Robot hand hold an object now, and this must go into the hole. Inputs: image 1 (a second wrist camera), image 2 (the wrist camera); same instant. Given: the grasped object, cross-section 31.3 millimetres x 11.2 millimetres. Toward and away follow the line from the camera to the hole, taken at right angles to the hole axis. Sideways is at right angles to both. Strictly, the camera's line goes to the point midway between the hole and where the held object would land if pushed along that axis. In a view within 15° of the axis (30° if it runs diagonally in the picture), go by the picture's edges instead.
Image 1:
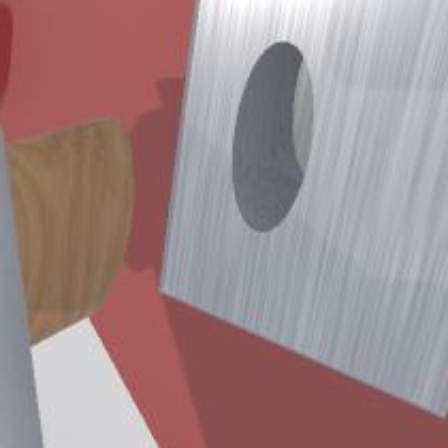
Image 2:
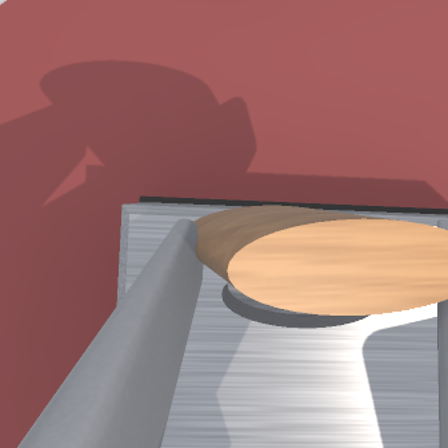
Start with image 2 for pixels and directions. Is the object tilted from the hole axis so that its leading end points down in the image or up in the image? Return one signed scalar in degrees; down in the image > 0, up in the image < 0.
-1
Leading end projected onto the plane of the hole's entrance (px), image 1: (192, 154)
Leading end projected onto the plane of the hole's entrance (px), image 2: (271, 230)
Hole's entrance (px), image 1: (271, 140)

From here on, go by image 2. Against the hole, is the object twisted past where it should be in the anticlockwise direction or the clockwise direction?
anticlockwise

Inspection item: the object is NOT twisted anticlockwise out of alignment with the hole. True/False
False
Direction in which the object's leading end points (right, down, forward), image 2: [-0.33, 0.01, 0.94]
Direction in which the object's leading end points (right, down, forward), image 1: [0.54, -0.18, 0.82]
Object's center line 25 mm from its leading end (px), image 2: (299, 246)
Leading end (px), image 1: (97, 218)
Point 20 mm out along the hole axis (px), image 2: (306, 308)
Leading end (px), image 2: (270, 237)

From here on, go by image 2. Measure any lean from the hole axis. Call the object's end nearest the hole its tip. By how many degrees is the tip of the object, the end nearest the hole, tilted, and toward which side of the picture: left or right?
11° to the left
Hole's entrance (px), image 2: (303, 296)
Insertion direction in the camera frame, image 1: [0.57, -0.35, 0.74]

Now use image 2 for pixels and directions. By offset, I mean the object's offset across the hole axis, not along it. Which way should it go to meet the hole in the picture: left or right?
Right

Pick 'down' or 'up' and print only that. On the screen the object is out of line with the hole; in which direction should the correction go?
down

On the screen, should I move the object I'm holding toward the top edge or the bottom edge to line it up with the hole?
bottom
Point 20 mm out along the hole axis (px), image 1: (208, 186)
